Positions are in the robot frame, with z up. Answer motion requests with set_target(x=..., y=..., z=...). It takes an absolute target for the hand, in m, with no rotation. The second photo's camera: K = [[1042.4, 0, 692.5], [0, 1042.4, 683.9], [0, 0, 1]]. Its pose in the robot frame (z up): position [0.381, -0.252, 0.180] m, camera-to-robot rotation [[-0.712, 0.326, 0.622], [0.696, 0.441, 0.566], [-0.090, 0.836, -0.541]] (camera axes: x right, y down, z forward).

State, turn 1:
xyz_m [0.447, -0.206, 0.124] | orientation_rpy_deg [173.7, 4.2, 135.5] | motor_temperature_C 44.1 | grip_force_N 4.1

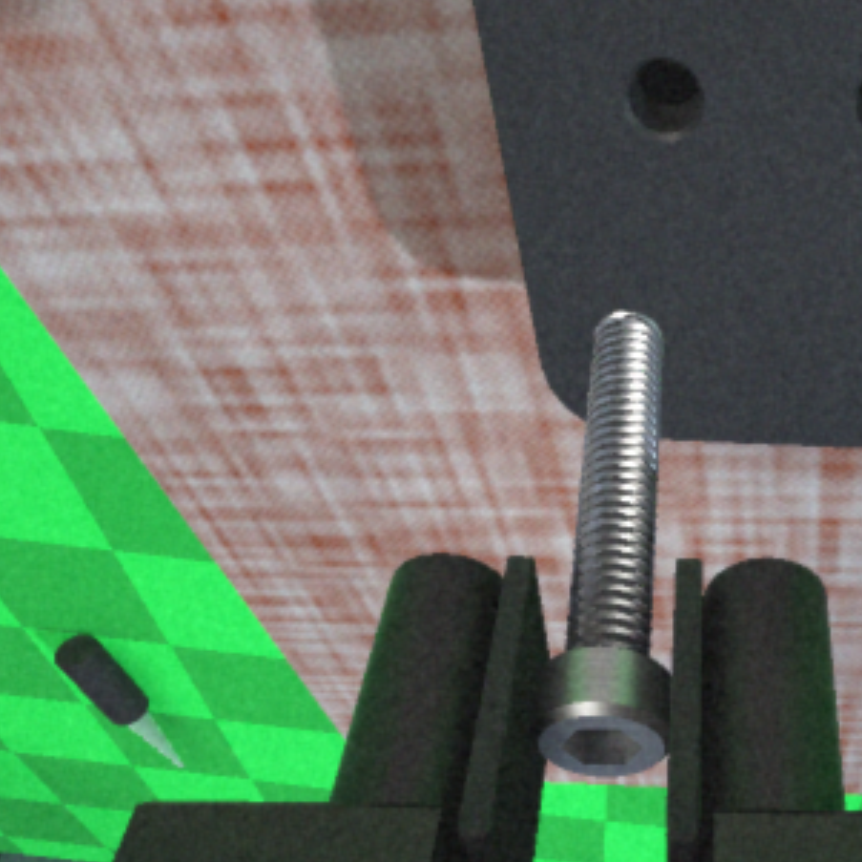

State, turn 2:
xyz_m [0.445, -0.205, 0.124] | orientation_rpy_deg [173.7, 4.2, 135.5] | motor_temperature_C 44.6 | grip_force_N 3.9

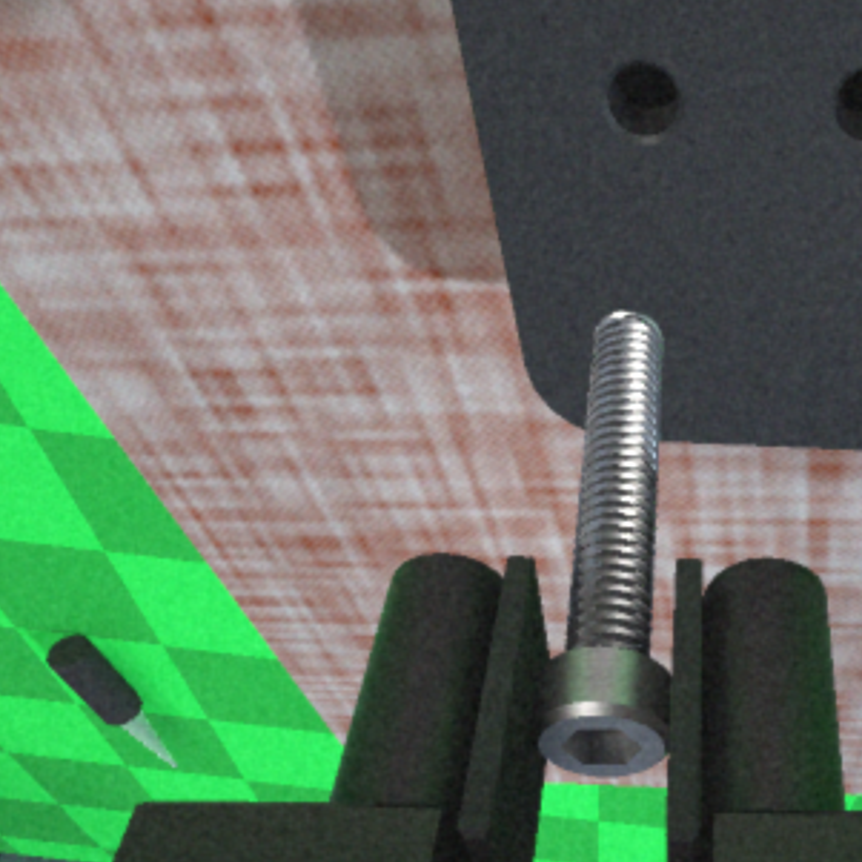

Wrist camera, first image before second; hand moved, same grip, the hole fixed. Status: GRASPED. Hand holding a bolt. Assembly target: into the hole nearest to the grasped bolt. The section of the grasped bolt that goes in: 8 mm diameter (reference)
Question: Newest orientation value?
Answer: [173.7, 4.2, 135.5]
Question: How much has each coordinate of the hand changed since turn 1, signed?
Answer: [-0.002, 0.001, 0.000]
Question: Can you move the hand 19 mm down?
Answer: set_target(x=0.445, y=-0.205, z=0.105)
